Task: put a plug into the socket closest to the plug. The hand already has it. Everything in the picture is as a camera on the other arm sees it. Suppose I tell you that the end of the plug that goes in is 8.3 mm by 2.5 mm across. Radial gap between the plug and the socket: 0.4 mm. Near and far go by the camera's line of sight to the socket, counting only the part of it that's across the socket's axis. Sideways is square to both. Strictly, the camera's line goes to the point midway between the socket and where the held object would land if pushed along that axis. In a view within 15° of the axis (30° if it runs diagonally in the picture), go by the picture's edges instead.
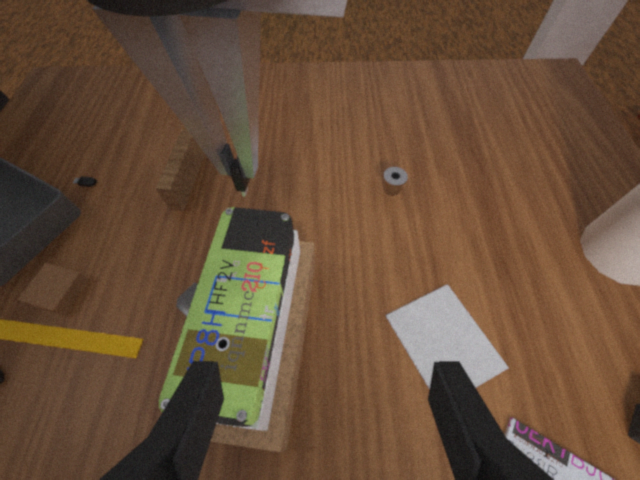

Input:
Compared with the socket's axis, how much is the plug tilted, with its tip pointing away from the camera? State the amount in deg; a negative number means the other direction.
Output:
0.0

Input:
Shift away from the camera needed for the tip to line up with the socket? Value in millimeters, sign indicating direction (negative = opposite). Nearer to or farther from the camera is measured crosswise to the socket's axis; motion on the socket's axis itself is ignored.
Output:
-2.0

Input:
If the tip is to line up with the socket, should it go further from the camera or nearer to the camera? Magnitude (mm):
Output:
2.0 mm nearer

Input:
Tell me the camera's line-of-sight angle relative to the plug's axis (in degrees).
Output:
40.6

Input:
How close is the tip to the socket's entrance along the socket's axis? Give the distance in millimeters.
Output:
33.3 mm

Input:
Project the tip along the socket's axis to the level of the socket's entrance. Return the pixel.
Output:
(254, 220)
